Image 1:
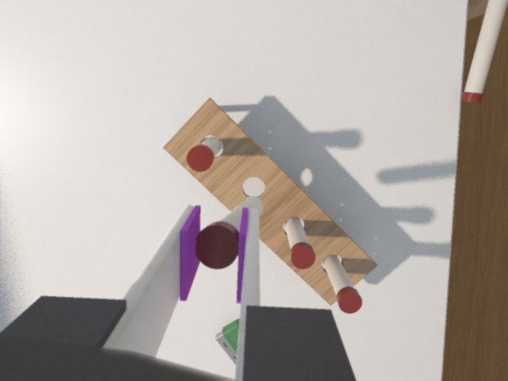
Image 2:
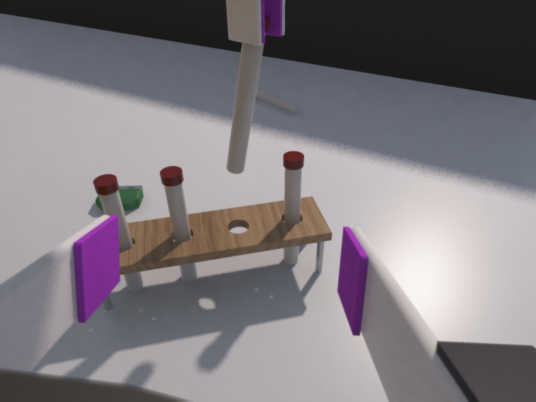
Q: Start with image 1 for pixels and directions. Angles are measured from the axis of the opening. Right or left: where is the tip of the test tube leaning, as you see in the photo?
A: right

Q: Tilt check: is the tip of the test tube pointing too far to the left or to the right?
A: right

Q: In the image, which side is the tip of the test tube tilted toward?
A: Right

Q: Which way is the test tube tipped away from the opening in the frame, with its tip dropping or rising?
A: dropping
